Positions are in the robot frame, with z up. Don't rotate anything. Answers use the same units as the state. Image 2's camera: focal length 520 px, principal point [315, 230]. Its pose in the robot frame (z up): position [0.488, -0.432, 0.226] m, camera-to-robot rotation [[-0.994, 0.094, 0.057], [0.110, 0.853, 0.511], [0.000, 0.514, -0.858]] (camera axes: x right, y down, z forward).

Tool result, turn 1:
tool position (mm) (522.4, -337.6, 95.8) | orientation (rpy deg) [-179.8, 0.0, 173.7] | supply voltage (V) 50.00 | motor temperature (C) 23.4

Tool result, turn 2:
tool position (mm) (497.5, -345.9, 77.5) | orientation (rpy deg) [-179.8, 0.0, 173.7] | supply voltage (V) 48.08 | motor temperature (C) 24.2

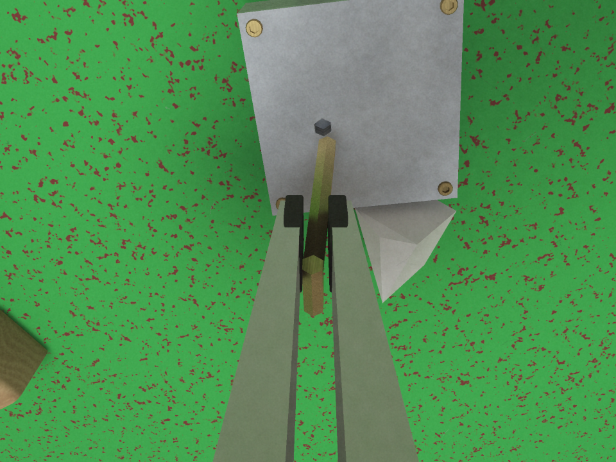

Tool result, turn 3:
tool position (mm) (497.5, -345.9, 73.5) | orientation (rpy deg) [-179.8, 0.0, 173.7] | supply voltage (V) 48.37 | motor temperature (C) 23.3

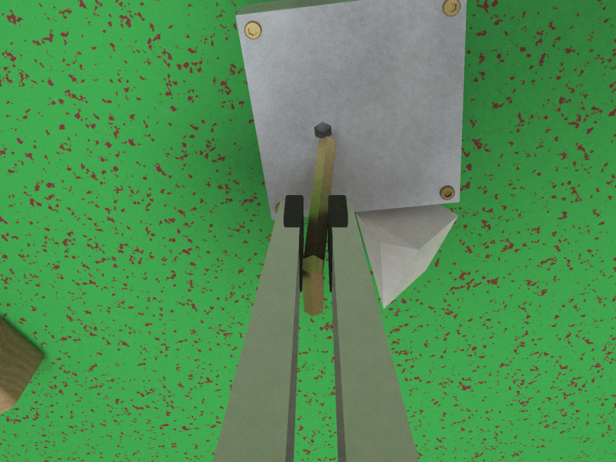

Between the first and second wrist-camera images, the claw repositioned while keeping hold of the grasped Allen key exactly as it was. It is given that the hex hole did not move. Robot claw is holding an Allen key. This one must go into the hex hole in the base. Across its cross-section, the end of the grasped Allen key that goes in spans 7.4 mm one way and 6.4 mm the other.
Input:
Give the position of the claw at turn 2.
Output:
(497.5, -345.9, 77.5)

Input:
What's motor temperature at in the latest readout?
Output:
23.3 C

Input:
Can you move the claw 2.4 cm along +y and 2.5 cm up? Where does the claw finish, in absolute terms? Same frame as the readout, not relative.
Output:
(497.5, -321.9, 98.5)
